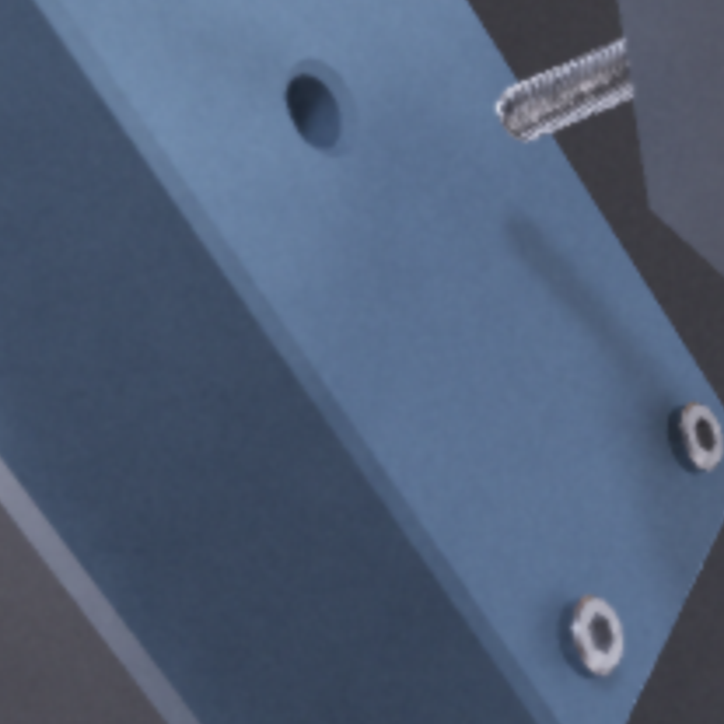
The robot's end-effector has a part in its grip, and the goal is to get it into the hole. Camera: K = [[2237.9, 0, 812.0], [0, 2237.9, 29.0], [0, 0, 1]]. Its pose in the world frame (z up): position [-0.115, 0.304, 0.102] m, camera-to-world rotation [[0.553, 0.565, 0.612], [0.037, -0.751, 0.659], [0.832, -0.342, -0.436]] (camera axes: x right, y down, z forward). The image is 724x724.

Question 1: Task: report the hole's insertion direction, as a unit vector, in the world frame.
[0.00, 0.00, -1.00]
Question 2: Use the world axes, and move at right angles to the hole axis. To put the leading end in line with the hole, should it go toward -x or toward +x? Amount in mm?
-x, 7.9 mm
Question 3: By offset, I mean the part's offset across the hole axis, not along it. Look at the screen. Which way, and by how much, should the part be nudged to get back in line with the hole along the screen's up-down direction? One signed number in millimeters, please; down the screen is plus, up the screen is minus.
-4.3 mm
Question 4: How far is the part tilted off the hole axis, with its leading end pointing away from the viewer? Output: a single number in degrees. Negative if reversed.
12
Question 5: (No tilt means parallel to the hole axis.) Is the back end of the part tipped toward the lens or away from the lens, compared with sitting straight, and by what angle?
Toward the lens, 12°
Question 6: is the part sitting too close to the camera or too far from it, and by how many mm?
too far from the camera, 7.1 mm
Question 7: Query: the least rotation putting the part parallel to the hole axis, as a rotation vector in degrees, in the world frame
[-8, 8, 0]
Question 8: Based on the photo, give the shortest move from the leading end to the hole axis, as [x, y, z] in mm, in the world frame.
[-7.9, -2.6, 0.0]
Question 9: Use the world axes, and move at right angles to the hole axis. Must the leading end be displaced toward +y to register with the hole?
No
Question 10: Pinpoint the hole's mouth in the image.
(322, 107)
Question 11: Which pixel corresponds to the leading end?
(518, 115)
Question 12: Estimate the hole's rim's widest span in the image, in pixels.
80 px
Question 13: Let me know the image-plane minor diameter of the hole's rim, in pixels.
50 px
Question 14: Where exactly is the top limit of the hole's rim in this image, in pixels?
(306, 71)
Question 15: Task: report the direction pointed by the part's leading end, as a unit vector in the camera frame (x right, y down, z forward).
[-0.73, 0.31, 0.61]
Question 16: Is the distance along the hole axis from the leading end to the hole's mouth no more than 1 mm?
No
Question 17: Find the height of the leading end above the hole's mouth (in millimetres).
5.8 mm
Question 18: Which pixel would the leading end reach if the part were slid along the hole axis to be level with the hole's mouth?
(434, 150)
